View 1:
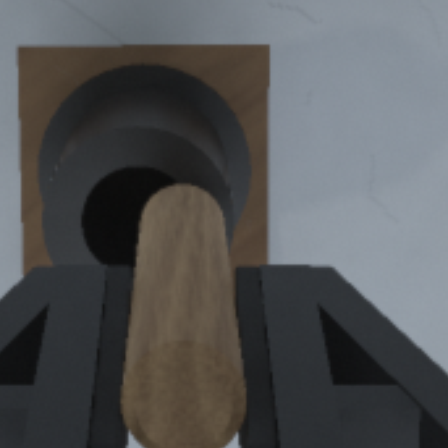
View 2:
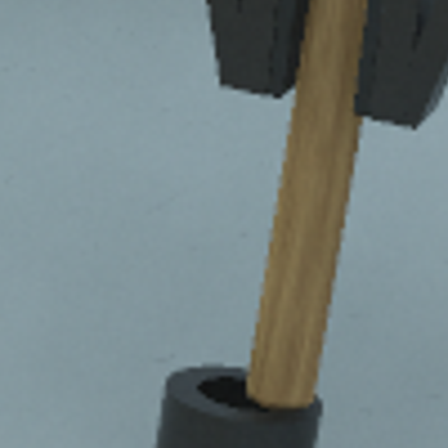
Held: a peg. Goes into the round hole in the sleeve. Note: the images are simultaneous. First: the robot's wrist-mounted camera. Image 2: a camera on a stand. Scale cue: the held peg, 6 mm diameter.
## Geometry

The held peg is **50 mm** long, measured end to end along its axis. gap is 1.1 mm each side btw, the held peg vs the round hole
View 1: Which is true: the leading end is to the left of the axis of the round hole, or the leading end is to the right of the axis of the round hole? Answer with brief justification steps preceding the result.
Leading end at (182, 224), round hole at (138, 222)
Gap along the axis ≈ 0.2 mm
Pushed straight in, it lands at (182, 223)
Its miss has a component of 44.2 px to the right
Scale that way ≈ 13.81 px/mm
Offset = 44.2 / 13.81 = 3.2 mm
So: right
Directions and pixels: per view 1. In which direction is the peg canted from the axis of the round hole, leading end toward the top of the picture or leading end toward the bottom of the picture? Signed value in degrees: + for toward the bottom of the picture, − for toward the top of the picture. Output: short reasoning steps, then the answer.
Leading end at (182, 224)
50 mm back along its center line: (183, 404)
If it were straight, that would be at (181, 412)
The difference has a component of 8.0 px toward the top of the picture
At about 20.19 px/mm, that's 8.0 / 20.19 = 0.4 mm
Its rear end leans asin(0.4 / 50) = 0° that way
So: 0
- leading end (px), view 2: (278, 401)
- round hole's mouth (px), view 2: (244, 393)
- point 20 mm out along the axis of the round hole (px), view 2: (279, 174)
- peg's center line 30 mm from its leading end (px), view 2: (335, 65)
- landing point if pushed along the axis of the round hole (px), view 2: (278, 403)
